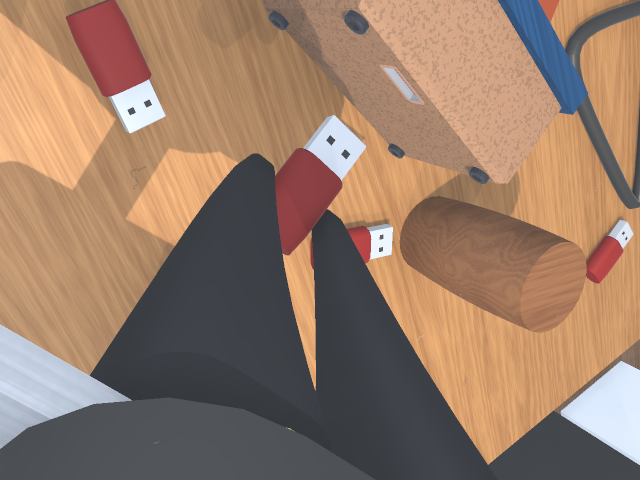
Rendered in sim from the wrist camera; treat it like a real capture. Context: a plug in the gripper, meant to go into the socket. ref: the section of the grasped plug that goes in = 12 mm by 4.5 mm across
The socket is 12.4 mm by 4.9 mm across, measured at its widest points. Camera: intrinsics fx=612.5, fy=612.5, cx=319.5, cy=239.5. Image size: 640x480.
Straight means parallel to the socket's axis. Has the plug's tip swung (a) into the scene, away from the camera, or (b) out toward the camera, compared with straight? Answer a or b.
a

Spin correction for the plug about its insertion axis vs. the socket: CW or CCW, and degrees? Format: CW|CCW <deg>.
CW 17

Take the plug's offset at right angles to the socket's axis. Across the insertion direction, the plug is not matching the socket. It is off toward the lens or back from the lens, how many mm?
Back from the lens, 5 mm.

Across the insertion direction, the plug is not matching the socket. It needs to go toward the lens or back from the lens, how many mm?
Toward the lens, 5 mm.

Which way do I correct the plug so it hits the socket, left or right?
right

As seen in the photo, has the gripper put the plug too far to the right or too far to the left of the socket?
It has put it too far to the left.

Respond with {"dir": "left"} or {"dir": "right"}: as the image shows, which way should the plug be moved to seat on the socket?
{"dir": "right"}
